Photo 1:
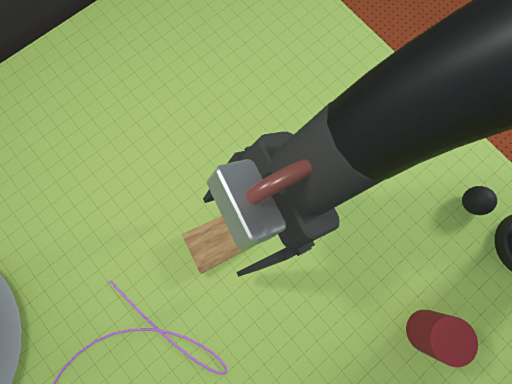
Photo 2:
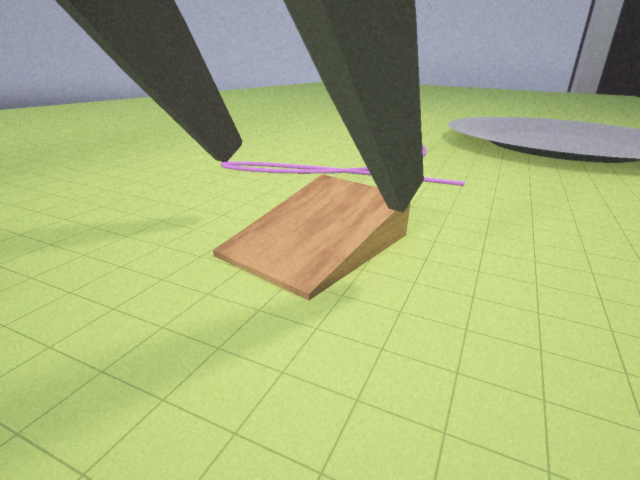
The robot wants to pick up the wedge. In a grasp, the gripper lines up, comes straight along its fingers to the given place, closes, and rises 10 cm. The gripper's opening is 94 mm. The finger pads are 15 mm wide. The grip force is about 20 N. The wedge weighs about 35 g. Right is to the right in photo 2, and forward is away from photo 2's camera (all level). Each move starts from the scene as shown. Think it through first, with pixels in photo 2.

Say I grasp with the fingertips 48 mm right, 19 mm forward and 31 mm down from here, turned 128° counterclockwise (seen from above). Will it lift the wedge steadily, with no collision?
Open fingertips: (416, 269) and (387, 195)
Their height above the table: 7 mm
Way in: clear.
The fingers overlap it by 15 mm from their tips.
They meet a corner or a slope.
That's too steep for friction to hold.
Answer: No

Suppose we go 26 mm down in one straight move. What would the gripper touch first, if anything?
Path of the gripper's tip: (304, 171) to (303, 225)
Height above the table: 38 mm to 13 mm
Nothing is in the way.
Answer: Nothing

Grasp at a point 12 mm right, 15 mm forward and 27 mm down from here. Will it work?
Open fingertips: (263, 196) and (414, 245)
Their height above the table: 11 mm
Way in: clear.
The fingers overlap it by 7 mm from their tips.
Width at the pads: 56 mm
Once gripped, the pads press on it head-on.
Weight: about 35 g
Center of mass: (330, 224)
The pads can hold that.
Answer: Yes.

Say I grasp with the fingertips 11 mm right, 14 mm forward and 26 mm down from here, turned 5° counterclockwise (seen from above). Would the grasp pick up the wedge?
Open fingertips: (256, 196) and (417, 240)
Their height above the table: 12 mm
Way in: clear.
The fingers overlap it by 6 mm from their tips.
Width at the pads: 56 mm
Once gripped, the pads press on it head-on.
Weight: about 35 g
Center of mass: (330, 224)
The pads can hold that.
Answer: Yes.

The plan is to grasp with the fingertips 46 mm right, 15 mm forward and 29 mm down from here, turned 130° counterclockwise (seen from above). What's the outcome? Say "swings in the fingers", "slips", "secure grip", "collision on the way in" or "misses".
Open fingertips: (381, 193) and (416, 268)
Their height above the table: 9 mm
Way in: clear.
The fingers overlap it by 15 mm from their tips.
They meet a corner or a slope.
That's too steep for friction to hold.
Answer: slips
